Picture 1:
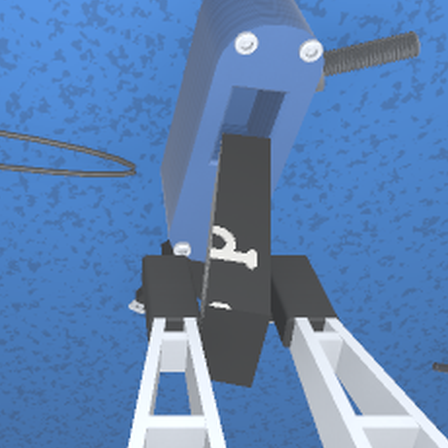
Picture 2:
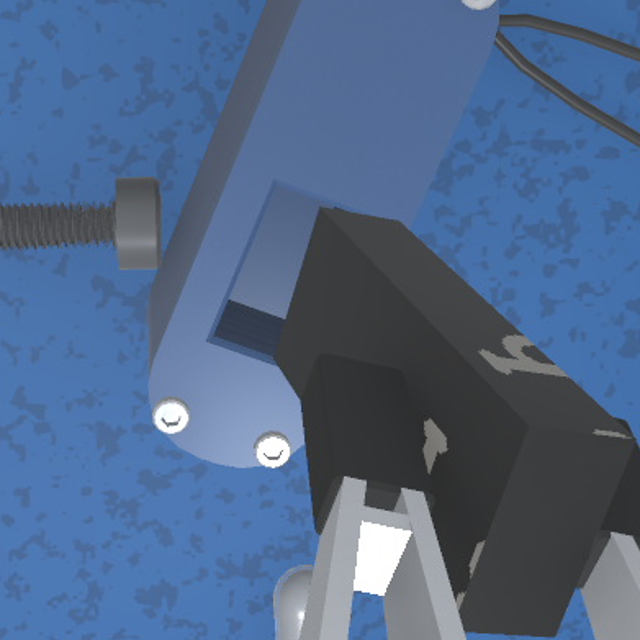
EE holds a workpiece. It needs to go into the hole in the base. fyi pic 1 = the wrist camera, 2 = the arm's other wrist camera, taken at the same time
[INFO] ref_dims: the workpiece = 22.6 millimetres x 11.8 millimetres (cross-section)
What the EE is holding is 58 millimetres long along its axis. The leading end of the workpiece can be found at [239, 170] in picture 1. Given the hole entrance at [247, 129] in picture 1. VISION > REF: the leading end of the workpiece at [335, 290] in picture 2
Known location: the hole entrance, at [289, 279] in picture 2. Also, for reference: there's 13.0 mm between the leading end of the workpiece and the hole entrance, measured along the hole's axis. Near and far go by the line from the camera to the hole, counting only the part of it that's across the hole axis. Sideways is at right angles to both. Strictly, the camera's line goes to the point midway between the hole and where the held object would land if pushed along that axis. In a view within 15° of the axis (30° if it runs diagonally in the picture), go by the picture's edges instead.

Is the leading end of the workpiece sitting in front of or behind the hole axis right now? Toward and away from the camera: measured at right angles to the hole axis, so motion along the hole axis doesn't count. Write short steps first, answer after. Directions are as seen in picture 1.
Picture 1: tip at [239, 170], hole at [247, 129]
Picture 2: tip at [335, 290], hole at [289, 279]
Let g be the gap along the axis, d the offset away from picture 1's camera, and s the offset to the right in picture 1
s ≈ -5.1 mm
In picture 1 it looks 9.7 mm out along the axis: 0.61 g + 0.79 d + 0.02 s = 9.7
In picture 2 it looks 3.4 mm out along the axis: 0.35 g - 0.92 d - 0.2 s = 3.4
Solving: g = 13.0 mm, d = 2.4 mm
=> behind
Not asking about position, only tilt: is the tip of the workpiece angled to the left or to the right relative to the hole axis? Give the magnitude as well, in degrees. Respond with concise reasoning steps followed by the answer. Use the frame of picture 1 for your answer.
Tip at [239, 170]
50 mm back along its center line: [231, 318]
If it were straight, that would be at [283, 327]
The difference has a component of 46.8 px to the left
At about 5.03 px/mm, that's 46.8 / 5.03 = 9.3 mm
Its tail end leans asin(9.3 / 50) = 11° that way, so its tip points to the right
=> right, 11°
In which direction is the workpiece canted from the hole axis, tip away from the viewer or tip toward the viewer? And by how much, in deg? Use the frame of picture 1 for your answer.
away, 6°
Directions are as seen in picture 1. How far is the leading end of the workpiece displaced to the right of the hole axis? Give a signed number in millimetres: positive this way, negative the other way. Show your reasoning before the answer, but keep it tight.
Tip at [239, 170], hole at [247, 129]
Gap along the axis ≈ 13.0 mm
Pushed straight in, it lands at [231, 141]
Its miss has a component of 18.8 px to the left
Scale that way ≈ 3.71 px/mm
Offset = 18.8 / 3.71 = 5.1 mm
=> -5.1
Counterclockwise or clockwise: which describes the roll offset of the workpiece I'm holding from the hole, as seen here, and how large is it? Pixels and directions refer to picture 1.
Counterclockwise, 7°.
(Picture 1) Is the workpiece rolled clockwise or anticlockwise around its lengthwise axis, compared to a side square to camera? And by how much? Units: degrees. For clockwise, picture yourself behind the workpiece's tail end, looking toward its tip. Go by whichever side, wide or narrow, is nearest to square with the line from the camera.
clockwise, 6°
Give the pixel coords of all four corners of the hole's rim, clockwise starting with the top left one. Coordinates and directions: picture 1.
[234, 88], [286, 94], [259, 167], [211, 162]
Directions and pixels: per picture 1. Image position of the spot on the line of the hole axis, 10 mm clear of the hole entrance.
[254, 152]
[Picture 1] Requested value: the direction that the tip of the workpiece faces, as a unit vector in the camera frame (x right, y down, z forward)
[0.21, -0.61, 0.77]
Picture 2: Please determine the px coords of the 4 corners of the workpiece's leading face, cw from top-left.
[319, 206], [399, 220], [350, 369], [273, 358]
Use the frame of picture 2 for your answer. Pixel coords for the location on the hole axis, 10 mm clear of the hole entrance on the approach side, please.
[297, 303]
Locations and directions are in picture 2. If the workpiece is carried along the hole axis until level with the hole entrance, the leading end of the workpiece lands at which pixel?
[322, 260]
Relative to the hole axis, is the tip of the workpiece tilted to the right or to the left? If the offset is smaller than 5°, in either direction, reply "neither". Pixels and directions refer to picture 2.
left
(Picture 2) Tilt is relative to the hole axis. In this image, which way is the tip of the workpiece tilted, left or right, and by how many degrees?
Left, 9 degrees
